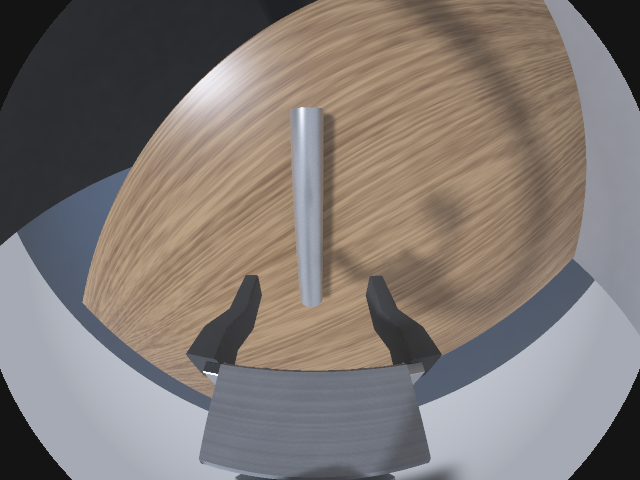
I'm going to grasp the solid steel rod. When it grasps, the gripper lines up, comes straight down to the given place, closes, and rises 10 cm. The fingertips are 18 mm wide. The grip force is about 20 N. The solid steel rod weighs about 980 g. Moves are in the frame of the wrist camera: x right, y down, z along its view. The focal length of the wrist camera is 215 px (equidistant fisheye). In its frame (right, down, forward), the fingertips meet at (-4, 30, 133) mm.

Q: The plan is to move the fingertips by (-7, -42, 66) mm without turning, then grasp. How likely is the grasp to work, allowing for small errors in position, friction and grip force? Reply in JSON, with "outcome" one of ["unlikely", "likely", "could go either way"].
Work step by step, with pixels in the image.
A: Open fingertips: (272, 226) and (345, 227)
Their height above the table: 24 mm
Way in: clear.
The fingers overlap it by 4 mm from their tips.
They meet a corner or a slope.
That's too steep for friction to hold.
Answer: {"outcome": "unlikely"}

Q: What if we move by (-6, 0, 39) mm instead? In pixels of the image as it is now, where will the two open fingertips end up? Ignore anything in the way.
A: (265, 275) and (349, 276)

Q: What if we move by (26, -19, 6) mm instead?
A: (300, 257) and (401, 256)

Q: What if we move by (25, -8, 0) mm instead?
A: (297, 274) and (403, 273)

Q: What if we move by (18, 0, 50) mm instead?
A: (295, 274) and (374, 274)

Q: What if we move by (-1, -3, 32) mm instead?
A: (269, 273) and (357, 274)

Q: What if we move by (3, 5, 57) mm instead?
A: (280, 278) and (357, 278)

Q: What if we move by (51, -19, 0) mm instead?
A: (341, 256) and (437, 255)

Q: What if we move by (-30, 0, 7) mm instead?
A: (223, 281) and (321, 284)
